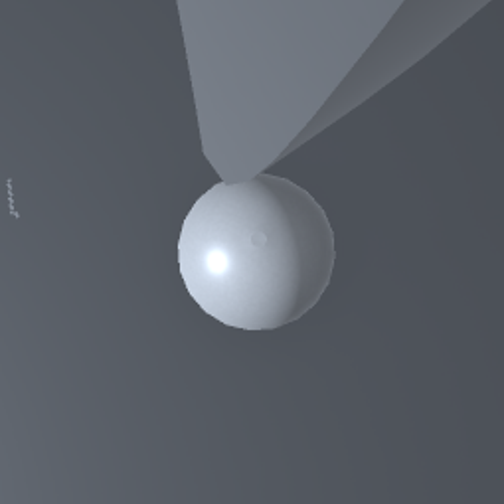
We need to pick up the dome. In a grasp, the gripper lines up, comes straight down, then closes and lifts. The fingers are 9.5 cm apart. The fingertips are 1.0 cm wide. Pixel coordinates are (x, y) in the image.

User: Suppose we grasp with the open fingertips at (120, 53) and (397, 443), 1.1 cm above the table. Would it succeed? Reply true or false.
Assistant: false
